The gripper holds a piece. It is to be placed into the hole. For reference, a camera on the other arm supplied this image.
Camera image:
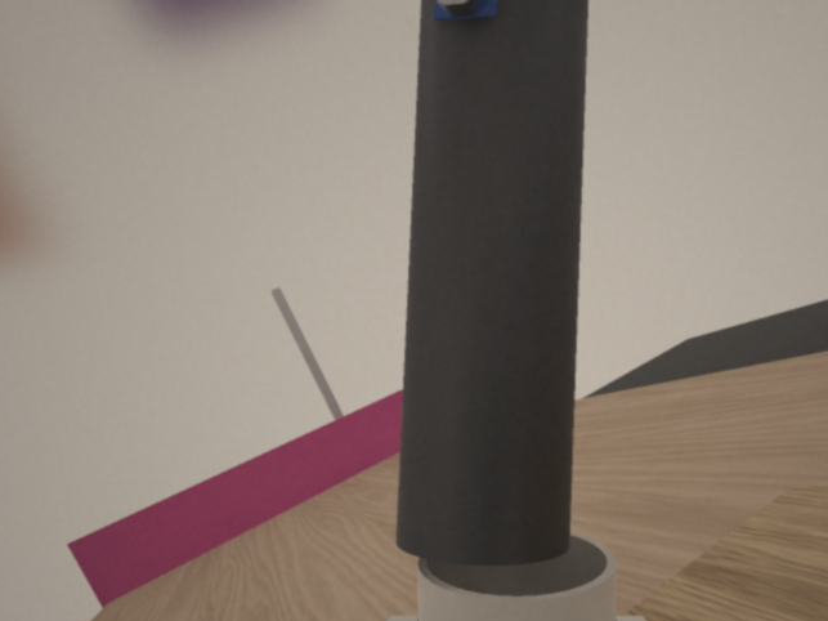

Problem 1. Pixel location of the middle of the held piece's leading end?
[483, 541]
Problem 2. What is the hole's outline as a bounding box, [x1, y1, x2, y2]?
[426, 528, 607, 595]
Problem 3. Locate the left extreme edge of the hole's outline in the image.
[427, 557]
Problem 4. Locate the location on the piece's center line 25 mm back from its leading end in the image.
[489, 403]
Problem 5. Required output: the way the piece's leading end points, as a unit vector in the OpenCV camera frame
[-0.04, 1.00, -0.04]
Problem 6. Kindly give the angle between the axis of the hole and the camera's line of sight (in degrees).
69
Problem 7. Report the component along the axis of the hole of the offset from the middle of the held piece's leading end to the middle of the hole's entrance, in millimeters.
2.2
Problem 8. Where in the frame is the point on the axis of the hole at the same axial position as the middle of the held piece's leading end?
[516, 544]
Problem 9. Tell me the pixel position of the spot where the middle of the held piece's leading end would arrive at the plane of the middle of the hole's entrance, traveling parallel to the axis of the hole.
[483, 552]
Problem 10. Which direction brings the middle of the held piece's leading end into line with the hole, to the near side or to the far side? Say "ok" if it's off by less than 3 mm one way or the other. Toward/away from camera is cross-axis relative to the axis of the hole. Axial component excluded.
ok
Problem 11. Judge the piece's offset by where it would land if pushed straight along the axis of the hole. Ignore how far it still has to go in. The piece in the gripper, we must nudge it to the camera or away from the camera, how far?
To the camera, 2.1 mm.
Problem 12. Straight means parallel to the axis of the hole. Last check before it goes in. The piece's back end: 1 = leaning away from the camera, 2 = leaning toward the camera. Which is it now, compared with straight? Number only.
1
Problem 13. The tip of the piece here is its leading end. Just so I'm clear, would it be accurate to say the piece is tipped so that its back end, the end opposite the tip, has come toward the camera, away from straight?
No
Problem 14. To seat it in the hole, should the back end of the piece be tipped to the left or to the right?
left
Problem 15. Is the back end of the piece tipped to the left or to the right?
right
